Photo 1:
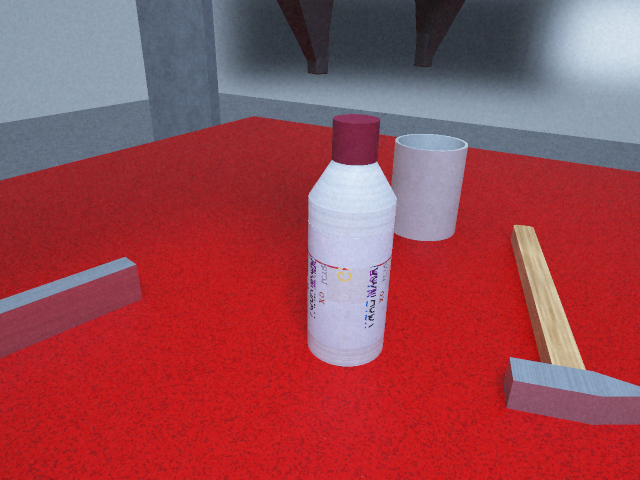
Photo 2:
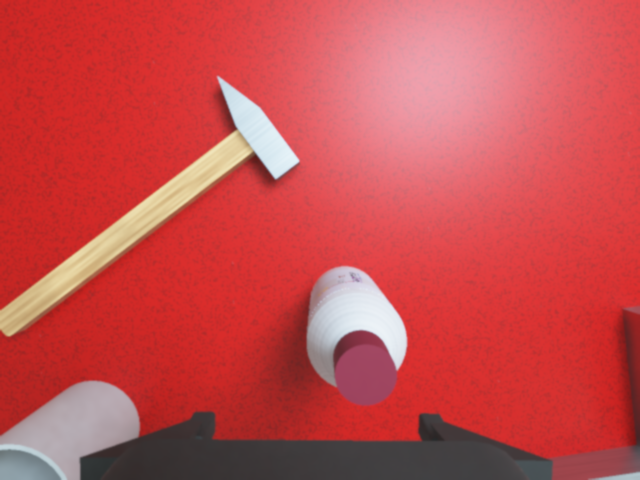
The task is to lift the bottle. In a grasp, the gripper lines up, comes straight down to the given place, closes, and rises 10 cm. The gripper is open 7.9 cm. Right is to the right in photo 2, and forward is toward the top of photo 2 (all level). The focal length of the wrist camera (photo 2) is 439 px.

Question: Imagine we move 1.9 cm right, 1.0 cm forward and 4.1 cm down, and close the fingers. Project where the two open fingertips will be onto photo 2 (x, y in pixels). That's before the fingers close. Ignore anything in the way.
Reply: [275, 362] and [439, 363]

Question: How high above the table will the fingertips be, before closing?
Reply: 14.7 cm

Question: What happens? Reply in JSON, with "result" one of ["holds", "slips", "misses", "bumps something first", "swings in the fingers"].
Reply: {"result": "holds"}
